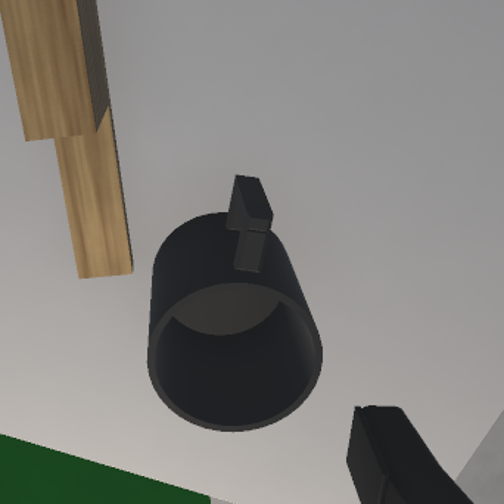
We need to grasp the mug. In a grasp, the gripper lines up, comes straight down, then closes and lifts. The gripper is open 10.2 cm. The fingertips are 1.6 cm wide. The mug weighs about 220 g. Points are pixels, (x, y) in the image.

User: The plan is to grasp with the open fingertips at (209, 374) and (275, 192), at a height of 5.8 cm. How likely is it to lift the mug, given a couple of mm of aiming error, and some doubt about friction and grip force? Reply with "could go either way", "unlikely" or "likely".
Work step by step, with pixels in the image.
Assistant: Way in: a finger hits the mug at (195, 417).
Answer: unlikely
